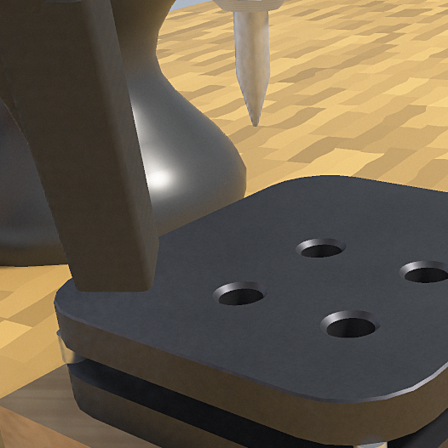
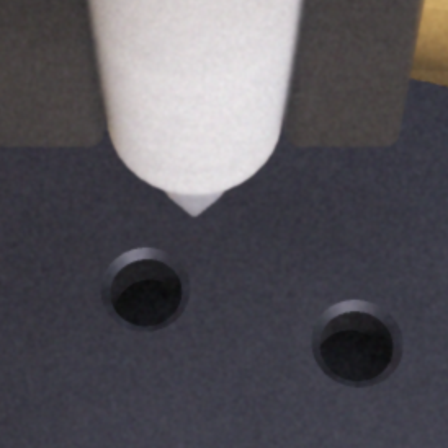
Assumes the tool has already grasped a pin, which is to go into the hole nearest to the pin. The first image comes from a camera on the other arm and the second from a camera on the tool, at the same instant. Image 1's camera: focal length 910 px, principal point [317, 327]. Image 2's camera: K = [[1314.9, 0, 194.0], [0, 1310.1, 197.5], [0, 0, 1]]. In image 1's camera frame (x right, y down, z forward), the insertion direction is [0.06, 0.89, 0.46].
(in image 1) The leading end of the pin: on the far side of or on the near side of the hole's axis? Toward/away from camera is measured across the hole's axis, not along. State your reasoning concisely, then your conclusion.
Image 1: tip at [255, 125], hole at [240, 293]
Image 2: tip at [194, 211], hole at [145, 289]
Let g be the gap along the axis, d the offset away from image 1's camera, and s the offset to the right in image 1
s ≈ 5.7 mm
In image 1 it looks 28.3 mm out along the axis: 0.91 g + 0.41 d - 0.01 s = 28.3
In image 2 it looks 5.6 mm across the axis (right is positive): 0.95 d + 0.31 s = 5.6
Solving: g = 29.3 mm, d = 4.0 mm
Answer: far side
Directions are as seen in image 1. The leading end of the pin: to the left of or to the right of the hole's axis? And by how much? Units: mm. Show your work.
Tip at [255, 125], hole at [240, 293]
Gap along the axis ≈ 29.3 mm
Pushed straight in, it lands at [270, 281]
Its miss has a component of 31.1 px right
Scale that way ≈ 5.45 px/mm
Offset = 31.1 / 5.45 = 5.7 mm
Answer: 5.7 mm right
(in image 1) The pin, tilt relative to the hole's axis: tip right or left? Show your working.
Tip at [255, 125]
10 mm back along its center line: [252, 66]
If it were straight, that would be at [249, 66]
The difference has a component of 3.2 px right
At about 6.02 px/mm, that's 3.2 / 6.02 = 0.5 mm
Its upper end leans asin(0.5 / 10) = 3° that way, so its tip points left
Answer: left
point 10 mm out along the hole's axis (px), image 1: [234, 242]
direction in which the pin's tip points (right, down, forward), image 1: [0.01, 0.89, 0.45]
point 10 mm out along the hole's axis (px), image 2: [140, 256]
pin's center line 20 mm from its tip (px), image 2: [194, 120]
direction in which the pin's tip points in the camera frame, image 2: [0.00, 0.37, 0.93]
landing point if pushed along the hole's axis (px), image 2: [200, 315]
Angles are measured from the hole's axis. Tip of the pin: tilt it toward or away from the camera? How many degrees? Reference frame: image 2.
Toward, 3°
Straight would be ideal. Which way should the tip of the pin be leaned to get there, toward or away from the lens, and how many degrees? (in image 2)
Toward the lens, 3°
